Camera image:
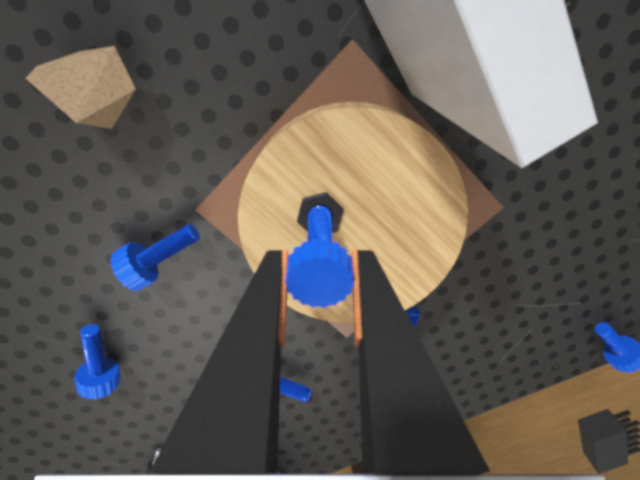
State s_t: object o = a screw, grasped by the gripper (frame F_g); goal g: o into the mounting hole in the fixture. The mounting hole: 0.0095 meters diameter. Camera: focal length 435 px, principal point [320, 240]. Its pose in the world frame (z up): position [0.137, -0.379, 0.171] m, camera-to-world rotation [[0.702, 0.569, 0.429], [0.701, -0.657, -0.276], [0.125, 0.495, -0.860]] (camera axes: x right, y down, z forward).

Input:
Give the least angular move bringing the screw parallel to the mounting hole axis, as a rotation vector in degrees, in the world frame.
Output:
[-10, -10, -2]
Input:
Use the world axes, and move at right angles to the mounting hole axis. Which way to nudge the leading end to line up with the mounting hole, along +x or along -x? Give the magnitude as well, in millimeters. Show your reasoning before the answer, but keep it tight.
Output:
Move right ≈ 0.1 mm, along [0.70, 0.70, 0.13]
Move to the far side ≈ 4.9 mm, along [0.69, -0.71, 0.12]
x: 0.1 × 0.7 + 4.9 × 0.69 = 3.5 mm
So: +x, 3.5 mm
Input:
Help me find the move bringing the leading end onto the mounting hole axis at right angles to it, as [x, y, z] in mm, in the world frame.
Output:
[3.4, -3.4, 0.6]
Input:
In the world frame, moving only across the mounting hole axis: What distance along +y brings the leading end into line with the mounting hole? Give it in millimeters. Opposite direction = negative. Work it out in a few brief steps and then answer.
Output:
Move right ≈ 0.1 mm, along [0.70, 0.70, 0.13]
Move to the far side ≈ 4.9 mm, along [0.69, -0.71, 0.12]
y: 0.1 × 0.7 + 4.9 × -0.71 = -3.4 mm
So: -3.4
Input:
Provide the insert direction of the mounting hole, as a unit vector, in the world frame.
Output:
[0.18, 0.00, -0.98]
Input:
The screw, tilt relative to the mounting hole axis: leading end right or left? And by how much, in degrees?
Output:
0°
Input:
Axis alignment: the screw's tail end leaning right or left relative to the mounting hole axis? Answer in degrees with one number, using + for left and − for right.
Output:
0
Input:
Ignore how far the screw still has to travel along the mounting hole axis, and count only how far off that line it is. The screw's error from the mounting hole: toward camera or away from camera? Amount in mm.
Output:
Toward camera, 4.9 mm.
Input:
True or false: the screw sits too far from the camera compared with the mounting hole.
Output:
False
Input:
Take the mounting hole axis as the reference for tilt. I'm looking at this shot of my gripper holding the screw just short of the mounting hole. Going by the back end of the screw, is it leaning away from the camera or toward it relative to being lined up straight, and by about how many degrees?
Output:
Away from the camera, 14°
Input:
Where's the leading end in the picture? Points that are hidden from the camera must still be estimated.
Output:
[319, 215]
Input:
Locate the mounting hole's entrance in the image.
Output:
[320, 216]
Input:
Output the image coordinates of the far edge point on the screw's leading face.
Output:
[319, 224]
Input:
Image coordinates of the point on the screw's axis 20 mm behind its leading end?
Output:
[319, 251]
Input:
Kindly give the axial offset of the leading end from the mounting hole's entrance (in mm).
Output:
12.6 mm
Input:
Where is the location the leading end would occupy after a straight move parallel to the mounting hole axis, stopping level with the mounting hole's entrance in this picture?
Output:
[319, 203]
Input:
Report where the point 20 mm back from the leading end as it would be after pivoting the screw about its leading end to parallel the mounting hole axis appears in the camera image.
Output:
[319, 237]
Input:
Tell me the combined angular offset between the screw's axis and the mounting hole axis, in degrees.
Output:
14°
